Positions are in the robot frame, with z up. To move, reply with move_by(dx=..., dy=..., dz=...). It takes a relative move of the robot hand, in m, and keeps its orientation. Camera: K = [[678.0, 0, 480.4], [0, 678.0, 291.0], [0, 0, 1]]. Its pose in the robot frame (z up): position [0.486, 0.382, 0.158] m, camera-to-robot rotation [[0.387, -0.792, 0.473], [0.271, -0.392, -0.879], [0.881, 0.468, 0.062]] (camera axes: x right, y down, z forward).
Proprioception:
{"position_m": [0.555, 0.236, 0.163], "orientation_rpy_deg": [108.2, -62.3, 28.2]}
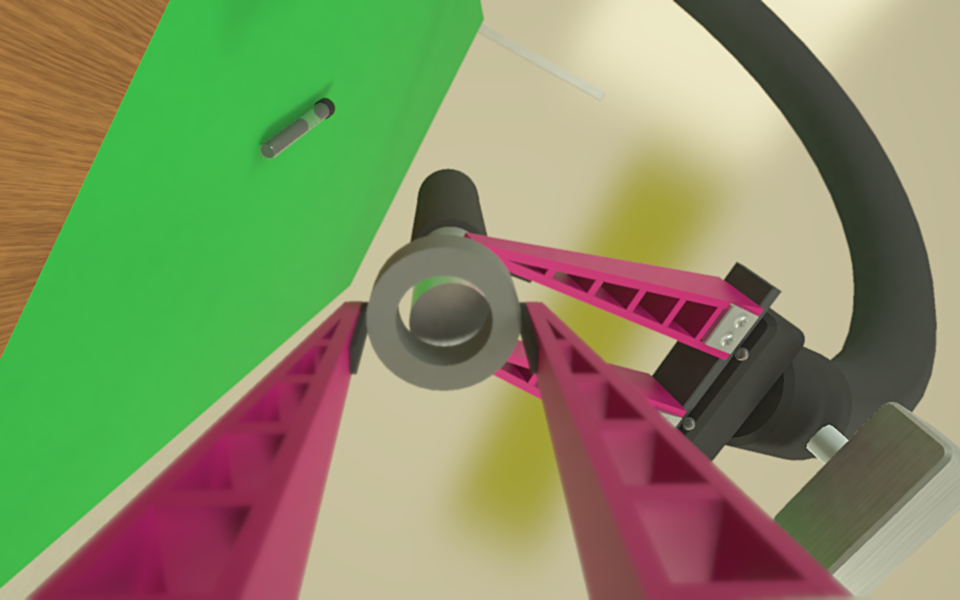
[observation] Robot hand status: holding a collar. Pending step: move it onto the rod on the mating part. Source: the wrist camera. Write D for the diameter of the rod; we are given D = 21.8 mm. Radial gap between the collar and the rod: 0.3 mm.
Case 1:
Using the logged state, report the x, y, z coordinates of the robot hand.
[0.555, 0.236, 0.163]
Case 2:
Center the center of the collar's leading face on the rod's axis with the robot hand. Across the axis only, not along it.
move_by(dx=-0.003, dy=-0.004, dz=0.005)
